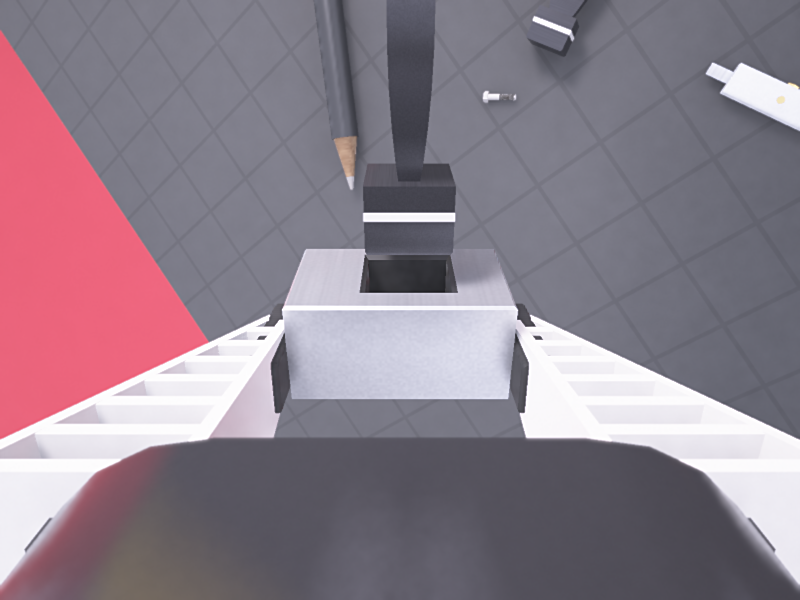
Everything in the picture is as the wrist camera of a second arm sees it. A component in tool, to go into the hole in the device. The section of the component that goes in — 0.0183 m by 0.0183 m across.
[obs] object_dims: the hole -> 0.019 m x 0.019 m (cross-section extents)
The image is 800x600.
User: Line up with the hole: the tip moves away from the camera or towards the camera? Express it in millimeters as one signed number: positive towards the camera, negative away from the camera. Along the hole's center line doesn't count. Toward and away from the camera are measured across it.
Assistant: 0.0
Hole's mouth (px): [408, 272]
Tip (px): [408, 239]
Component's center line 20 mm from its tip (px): [409, 149]
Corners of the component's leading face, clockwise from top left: [371, 226], [444, 226], [450, 255], [367, 255]
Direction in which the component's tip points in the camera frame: [0.00, 0.89, 0.46]
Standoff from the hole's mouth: 8.0 mm
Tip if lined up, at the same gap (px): [408, 239]
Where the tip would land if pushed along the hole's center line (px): [408, 272]
